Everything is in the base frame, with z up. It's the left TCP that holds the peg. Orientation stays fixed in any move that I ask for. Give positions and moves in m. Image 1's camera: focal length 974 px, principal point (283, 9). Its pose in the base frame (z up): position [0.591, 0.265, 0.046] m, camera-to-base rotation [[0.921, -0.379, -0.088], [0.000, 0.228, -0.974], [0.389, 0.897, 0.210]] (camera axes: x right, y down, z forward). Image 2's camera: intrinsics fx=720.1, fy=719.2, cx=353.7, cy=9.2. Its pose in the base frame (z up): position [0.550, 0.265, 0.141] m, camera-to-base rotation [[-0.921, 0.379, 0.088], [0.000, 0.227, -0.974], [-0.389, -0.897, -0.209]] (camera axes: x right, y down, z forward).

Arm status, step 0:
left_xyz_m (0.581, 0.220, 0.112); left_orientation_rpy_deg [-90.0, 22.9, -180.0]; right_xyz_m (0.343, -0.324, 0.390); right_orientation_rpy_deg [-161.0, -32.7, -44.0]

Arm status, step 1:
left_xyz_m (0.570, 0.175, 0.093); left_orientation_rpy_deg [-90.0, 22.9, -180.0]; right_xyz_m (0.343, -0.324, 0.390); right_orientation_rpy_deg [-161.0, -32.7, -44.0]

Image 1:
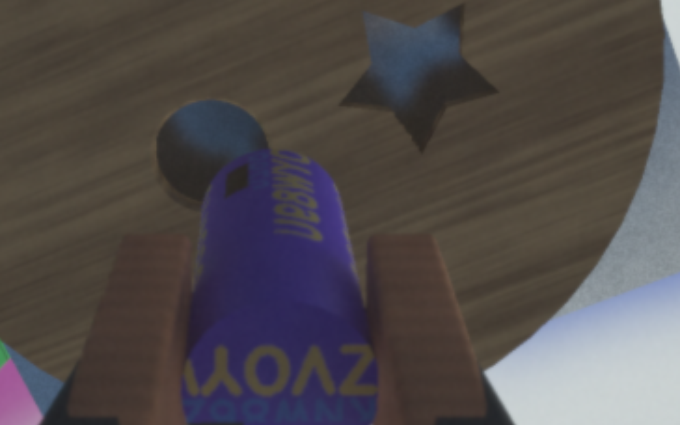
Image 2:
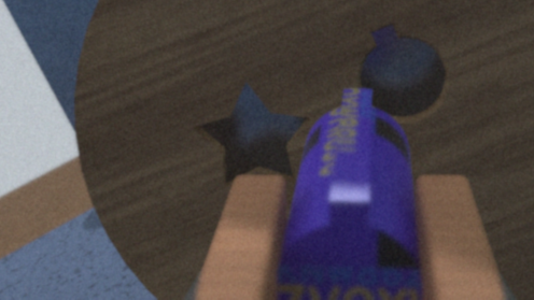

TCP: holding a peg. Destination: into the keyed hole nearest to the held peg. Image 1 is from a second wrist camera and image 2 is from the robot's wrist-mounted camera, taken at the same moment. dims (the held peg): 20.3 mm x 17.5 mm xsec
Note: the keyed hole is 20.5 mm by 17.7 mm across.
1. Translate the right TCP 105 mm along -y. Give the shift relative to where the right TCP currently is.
(0.000, -0.105, 0.000)
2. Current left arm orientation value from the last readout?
[-90.0, 22.9, -180.0]
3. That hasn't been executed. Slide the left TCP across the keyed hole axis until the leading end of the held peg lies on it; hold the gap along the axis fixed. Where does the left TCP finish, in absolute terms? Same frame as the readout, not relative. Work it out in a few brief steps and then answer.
Now at (0.570, 0.175, 0.093)
Move by (-0.010, 0.000, -0.001)
x: 0.570 - 0.010 = 0.560
y: 0.175 + 0.000 = 0.175
z: 0.093 - 0.001 = 0.092
So: (0.560, 0.175, 0.092)
